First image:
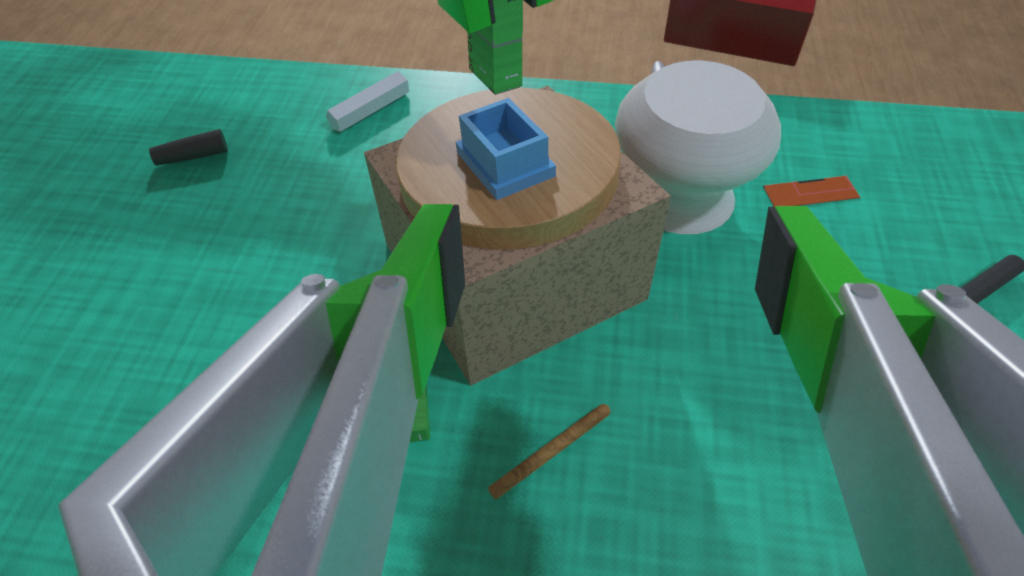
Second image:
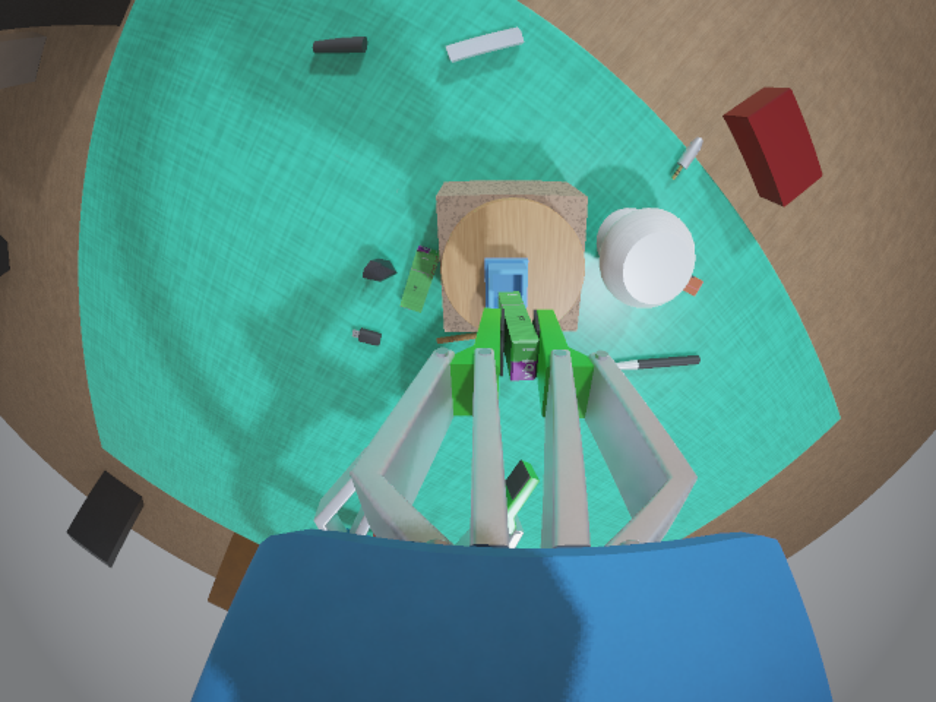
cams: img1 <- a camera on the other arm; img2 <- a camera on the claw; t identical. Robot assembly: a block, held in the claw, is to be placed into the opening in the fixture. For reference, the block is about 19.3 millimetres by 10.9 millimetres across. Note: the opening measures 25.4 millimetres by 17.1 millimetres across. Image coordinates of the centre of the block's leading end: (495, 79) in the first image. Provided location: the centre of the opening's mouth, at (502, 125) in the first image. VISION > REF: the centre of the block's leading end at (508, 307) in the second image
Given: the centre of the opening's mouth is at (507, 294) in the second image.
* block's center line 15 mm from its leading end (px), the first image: (494, 39)
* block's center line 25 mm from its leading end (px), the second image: (514, 328)
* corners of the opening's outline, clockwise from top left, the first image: (467, 116), (506, 102), (539, 135), (498, 151)

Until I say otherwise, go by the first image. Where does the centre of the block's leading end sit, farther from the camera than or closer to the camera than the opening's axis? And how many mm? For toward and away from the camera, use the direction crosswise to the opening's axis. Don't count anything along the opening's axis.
0.2 mm closer
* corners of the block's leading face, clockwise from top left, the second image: (499, 292), (517, 292), (516, 322), (499, 322)
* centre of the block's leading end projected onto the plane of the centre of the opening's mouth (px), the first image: (499, 126)
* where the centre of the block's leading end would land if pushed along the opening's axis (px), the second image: (505, 294)
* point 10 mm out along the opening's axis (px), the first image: (500, 102)
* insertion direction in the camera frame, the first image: [0.06, 0.66, 0.75]
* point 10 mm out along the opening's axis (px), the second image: (509, 301)

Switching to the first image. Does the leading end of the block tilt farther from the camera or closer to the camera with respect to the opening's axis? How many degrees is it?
1° closer
